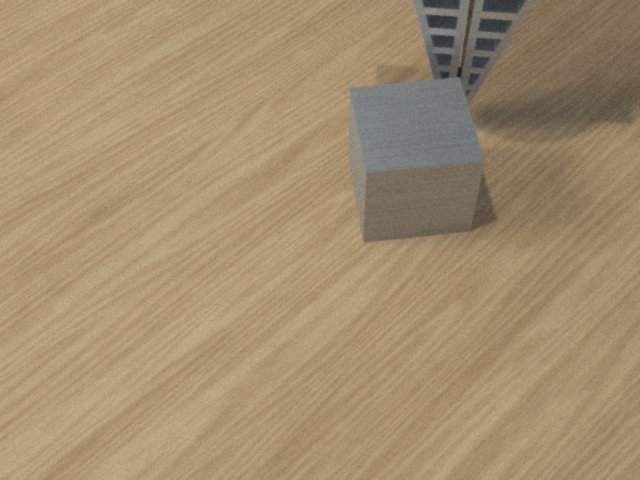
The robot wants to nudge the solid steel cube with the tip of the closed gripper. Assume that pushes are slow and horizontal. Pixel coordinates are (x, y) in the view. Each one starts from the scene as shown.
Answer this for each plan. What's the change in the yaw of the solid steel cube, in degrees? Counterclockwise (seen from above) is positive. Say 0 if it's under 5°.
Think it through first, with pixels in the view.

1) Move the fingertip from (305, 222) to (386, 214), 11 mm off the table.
Center of mass: (410, 160)
Looking along the push, its line passes 17 mm right of the center of mass.
Pushing on the right turns it counterclockwise.
Answer: 27

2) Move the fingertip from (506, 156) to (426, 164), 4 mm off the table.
Center of mass: (410, 160)
Looking along the push, its line passes 12 mm right of the center of mass.
Pushing on the right turns it counterclockwise.
Answer: 18

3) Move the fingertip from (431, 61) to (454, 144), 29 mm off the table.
Center of mass: (410, 160)
Looking along the push, its line passes 16 mm left of the center of mass.
Pushing on the left turns it clockwise.
Answer: -38
